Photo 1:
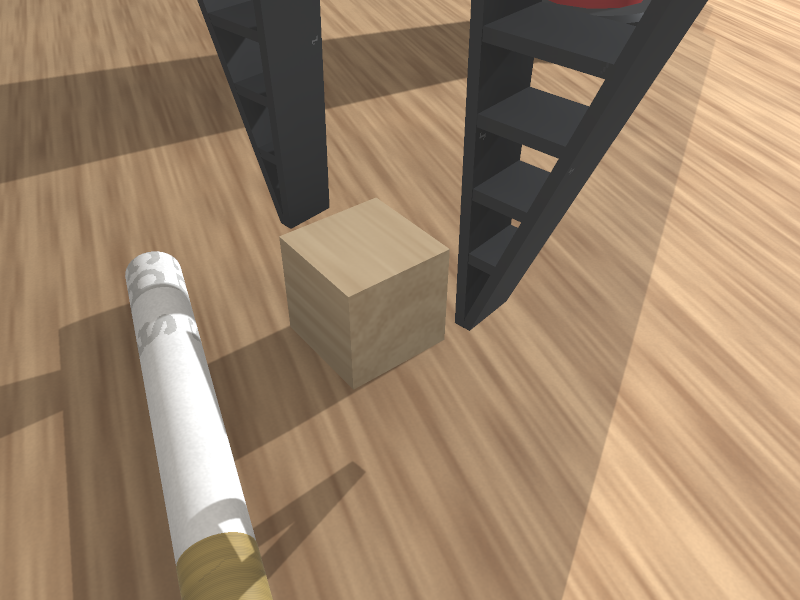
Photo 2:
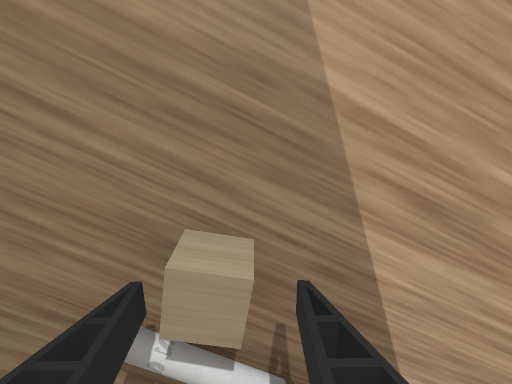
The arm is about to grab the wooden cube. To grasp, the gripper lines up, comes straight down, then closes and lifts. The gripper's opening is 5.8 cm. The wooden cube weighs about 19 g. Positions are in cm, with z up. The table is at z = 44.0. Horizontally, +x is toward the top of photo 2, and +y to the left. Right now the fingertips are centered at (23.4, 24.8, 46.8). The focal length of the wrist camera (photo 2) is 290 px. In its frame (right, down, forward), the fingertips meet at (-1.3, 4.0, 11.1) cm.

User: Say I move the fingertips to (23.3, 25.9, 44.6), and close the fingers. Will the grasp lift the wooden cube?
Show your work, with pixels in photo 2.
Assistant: Open fingertips: (138, 269) and (266, 268)
Their height above the table: 0.6 cm
Way in: clear.
The fingers overlap it by 2.6 cm from their tips.
Width at the pads: 3.2 cm
Once gripped, the pads press on it about 5° from head-on.
Weight: about 19 g
Center of mass: (210, 284), 0.1 cm horizontally from the middle of where it's gripped
The pads can hold that.
Answer: Yes.

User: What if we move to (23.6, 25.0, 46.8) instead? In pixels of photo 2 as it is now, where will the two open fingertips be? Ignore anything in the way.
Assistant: (139, 293) and (292, 291)
